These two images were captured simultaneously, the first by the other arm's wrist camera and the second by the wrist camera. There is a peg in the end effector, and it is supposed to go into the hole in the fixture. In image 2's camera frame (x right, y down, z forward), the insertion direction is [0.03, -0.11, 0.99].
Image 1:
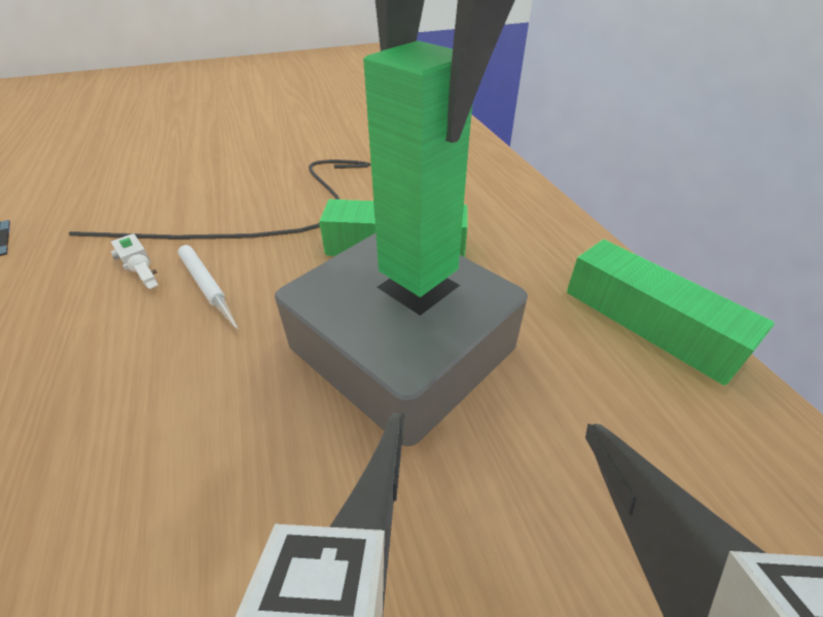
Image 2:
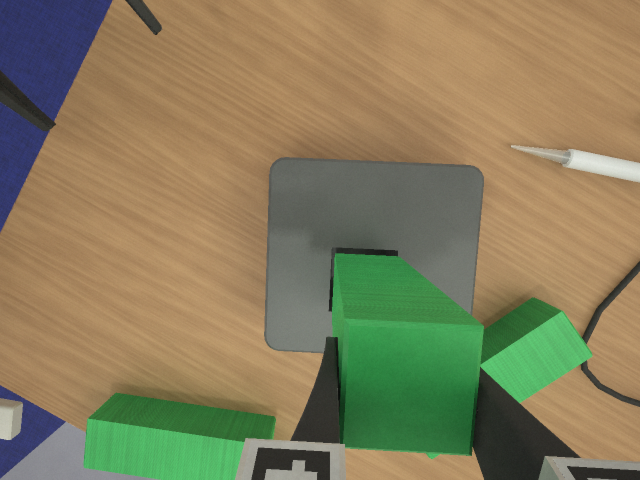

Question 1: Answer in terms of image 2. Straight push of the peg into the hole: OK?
Yes. It's lined up and straight, so slide it straight in.
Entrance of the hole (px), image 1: (418, 286)
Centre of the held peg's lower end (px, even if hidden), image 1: (418, 271)
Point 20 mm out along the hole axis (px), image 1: (418, 259)
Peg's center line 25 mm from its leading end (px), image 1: (418, 235)
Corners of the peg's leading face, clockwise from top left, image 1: (381, 272), (417, 249), (455, 271), (420, 296)
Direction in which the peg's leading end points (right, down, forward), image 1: [0.01, 0.72, 0.69]
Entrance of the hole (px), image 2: (363, 281)
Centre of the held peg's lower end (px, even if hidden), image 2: (364, 285)
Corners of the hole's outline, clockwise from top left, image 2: (331, 247), (398, 250), (393, 314), (328, 311)
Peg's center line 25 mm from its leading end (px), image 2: (370, 297)
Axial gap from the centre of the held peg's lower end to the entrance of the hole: 11.1 mm
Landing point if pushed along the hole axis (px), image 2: (363, 281)
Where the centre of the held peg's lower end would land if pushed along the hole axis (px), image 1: (418, 286)
